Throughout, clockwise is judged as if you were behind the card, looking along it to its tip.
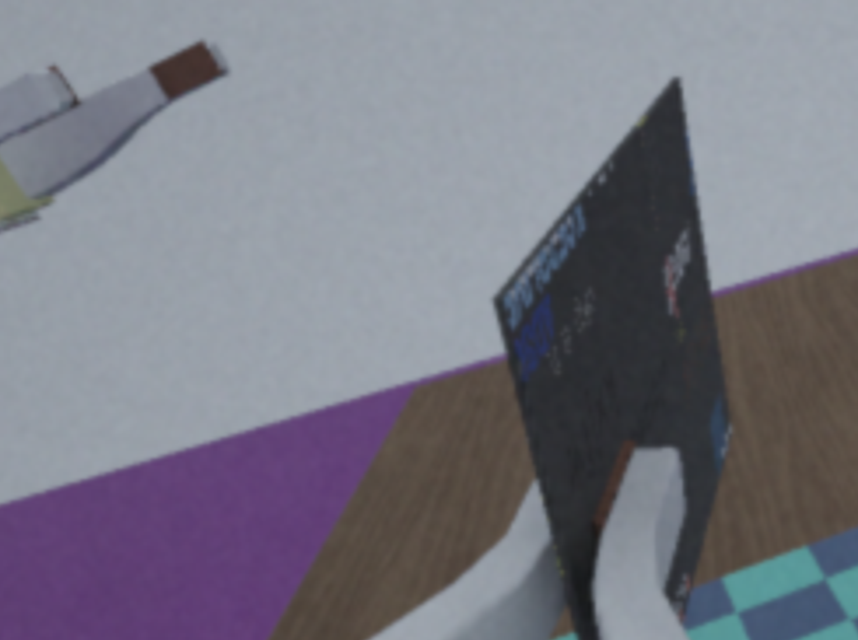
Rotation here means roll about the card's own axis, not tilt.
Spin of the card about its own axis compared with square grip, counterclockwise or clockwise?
Counterclockwise

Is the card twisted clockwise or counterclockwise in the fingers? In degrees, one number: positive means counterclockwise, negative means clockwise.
4
